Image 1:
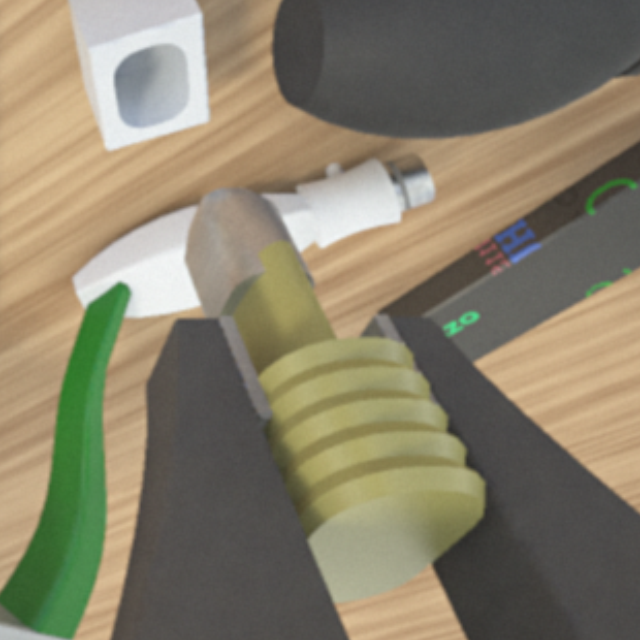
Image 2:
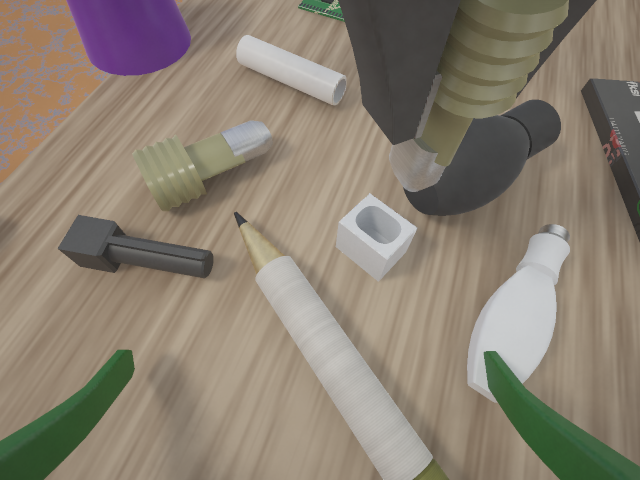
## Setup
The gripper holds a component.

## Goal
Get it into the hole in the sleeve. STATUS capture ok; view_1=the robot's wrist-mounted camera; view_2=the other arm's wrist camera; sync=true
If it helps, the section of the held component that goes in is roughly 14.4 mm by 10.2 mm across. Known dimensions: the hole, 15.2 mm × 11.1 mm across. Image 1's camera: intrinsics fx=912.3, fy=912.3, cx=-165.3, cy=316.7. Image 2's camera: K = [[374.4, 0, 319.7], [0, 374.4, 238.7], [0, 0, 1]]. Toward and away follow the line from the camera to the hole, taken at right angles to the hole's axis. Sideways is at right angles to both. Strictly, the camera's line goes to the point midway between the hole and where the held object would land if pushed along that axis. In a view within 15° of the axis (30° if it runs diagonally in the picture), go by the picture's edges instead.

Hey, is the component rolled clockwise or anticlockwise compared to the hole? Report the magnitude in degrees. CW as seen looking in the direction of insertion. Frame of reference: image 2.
22° clockwise
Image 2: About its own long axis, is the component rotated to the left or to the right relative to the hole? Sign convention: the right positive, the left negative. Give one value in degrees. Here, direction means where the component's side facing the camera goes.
-22
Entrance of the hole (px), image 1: (152, 87)
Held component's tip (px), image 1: (220, 215)
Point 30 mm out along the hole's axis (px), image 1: (209, 218)
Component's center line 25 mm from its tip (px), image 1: (282, 357)
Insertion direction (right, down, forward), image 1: [-0.02, -0.75, 0.66]
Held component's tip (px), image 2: (410, 176)
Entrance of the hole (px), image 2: (378, 224)
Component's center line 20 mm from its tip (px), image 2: (432, 119)
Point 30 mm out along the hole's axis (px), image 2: (396, 163)
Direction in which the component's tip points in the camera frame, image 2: [-0.03, 0.48, 0.88]
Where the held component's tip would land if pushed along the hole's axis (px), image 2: (391, 227)
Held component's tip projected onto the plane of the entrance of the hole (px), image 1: (169, 102)
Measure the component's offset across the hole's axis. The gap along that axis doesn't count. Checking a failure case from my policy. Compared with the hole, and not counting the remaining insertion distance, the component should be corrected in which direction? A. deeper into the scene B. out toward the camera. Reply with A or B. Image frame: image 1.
B
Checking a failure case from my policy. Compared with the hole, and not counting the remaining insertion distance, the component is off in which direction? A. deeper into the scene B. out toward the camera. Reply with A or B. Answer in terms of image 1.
A
